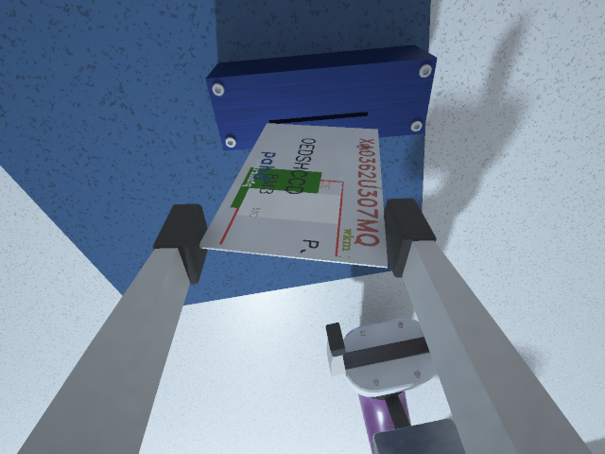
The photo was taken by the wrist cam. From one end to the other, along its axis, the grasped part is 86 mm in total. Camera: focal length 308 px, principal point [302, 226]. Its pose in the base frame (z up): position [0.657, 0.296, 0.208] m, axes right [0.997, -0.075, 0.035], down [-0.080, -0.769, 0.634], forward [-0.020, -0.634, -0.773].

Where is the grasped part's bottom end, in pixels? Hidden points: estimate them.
[321, 126]
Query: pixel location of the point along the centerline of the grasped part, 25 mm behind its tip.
[315, 151]
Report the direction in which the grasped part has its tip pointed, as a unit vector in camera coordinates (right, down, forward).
[0.15, -0.66, 0.73]
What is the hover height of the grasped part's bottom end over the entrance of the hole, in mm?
26
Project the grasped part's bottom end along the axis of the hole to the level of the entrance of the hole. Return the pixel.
[317, 109]
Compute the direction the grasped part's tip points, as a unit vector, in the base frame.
[0.19, 0.03, -0.98]
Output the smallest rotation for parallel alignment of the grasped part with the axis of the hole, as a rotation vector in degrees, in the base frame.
[-2, 11, 0]
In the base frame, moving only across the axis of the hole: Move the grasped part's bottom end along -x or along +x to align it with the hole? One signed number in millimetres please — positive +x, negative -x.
0
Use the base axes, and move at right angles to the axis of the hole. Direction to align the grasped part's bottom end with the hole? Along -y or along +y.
-y
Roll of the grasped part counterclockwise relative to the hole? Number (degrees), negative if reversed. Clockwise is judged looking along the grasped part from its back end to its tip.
-3.9
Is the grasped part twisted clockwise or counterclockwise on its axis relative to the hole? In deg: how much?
3.9° clockwise
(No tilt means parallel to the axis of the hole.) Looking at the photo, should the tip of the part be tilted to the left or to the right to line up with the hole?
To the left.
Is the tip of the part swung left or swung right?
It's swung right.
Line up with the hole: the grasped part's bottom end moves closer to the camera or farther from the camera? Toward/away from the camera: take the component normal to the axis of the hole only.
Farther
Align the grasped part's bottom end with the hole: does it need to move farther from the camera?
Yes
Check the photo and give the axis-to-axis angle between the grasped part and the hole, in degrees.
10.9
